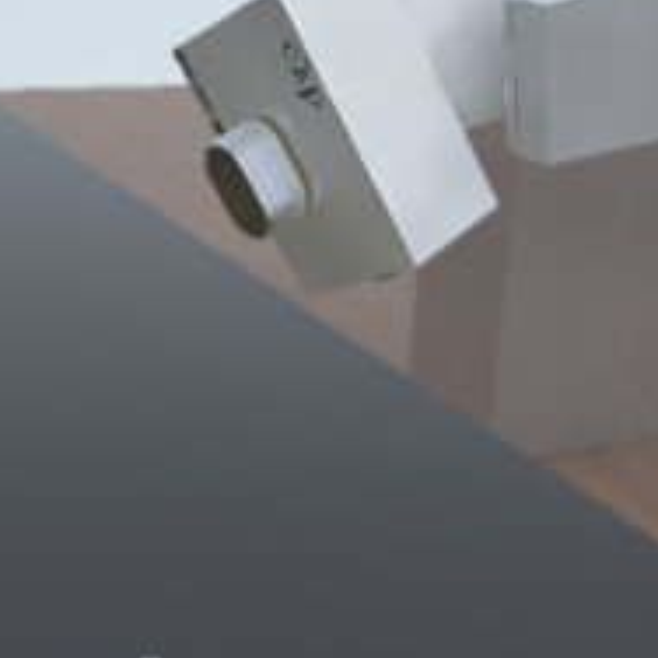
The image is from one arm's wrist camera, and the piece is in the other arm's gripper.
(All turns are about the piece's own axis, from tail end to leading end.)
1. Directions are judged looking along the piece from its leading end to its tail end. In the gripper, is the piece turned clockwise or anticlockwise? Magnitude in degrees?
30 degrees anticlockwise
